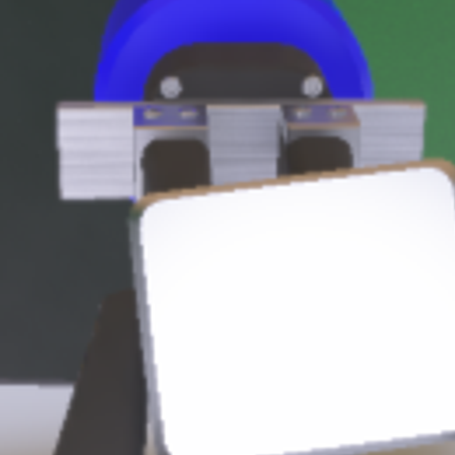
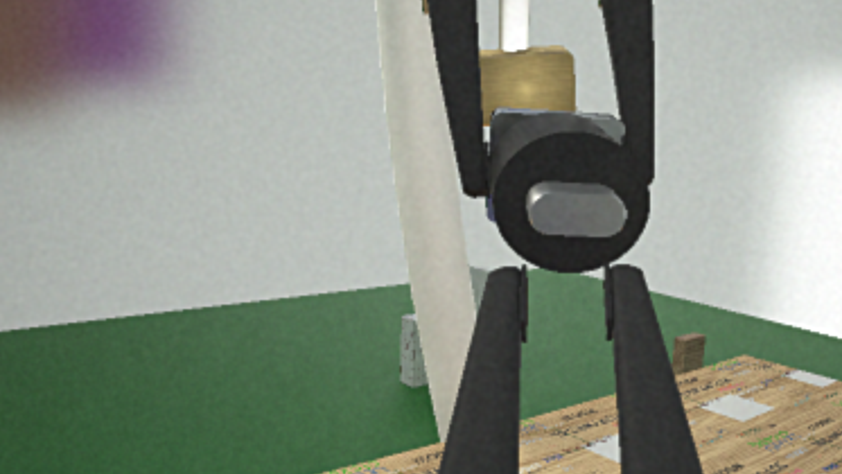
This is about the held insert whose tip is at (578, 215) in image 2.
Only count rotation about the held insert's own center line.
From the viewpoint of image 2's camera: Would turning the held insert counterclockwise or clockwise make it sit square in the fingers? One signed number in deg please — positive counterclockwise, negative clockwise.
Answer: 6.2
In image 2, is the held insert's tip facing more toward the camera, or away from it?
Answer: Toward
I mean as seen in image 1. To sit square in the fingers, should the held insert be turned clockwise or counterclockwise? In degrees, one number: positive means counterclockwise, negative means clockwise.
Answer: -6.2
